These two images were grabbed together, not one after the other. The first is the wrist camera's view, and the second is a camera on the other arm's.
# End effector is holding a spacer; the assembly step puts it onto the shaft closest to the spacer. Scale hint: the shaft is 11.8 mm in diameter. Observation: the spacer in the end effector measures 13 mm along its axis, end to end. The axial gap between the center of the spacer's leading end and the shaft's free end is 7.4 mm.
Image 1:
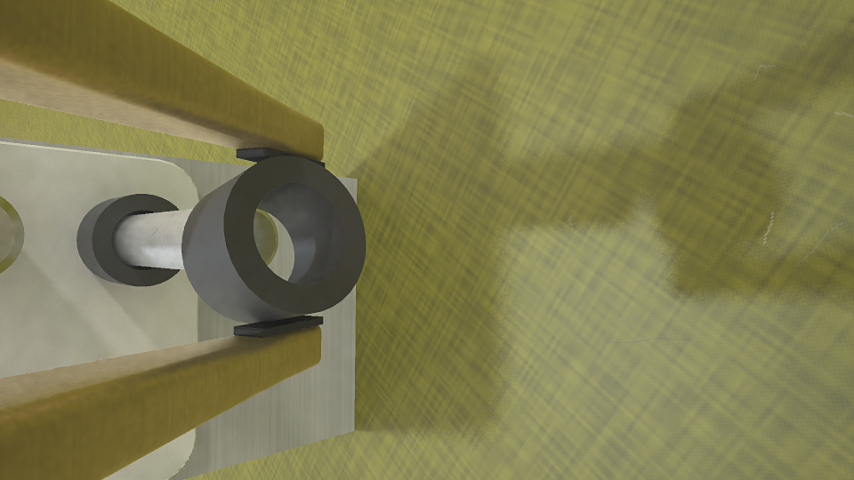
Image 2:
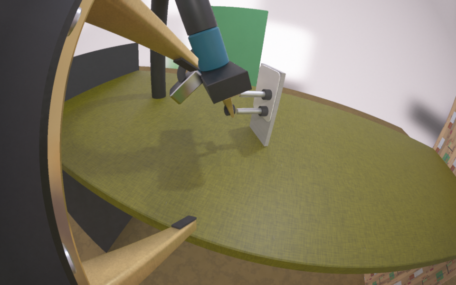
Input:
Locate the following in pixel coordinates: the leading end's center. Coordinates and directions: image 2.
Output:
[232, 109]

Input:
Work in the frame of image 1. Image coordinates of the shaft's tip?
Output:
[249, 239]

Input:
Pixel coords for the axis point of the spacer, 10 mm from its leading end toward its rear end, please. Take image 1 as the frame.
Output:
[288, 238]

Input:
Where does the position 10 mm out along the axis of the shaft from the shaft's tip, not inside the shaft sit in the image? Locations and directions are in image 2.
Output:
[231, 111]

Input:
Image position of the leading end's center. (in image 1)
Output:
[253, 252]

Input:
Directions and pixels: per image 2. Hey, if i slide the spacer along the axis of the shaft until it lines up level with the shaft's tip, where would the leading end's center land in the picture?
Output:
[236, 109]

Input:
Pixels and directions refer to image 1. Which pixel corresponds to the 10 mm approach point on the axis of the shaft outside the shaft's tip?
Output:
[281, 239]

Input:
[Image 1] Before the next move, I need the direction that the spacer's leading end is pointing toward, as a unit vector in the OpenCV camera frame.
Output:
[-0.69, 0.20, 0.70]

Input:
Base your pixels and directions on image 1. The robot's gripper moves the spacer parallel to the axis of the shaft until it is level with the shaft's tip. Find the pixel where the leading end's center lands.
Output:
[231, 251]

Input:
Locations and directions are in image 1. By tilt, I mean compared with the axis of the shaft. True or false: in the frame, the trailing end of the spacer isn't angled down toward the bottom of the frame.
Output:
True

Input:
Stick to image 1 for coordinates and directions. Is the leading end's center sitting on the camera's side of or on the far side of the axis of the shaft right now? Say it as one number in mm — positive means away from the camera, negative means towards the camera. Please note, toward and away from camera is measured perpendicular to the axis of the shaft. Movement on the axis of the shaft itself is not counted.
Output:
-3

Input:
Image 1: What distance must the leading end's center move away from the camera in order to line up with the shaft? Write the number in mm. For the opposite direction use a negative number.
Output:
3

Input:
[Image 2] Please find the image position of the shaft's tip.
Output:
[236, 111]
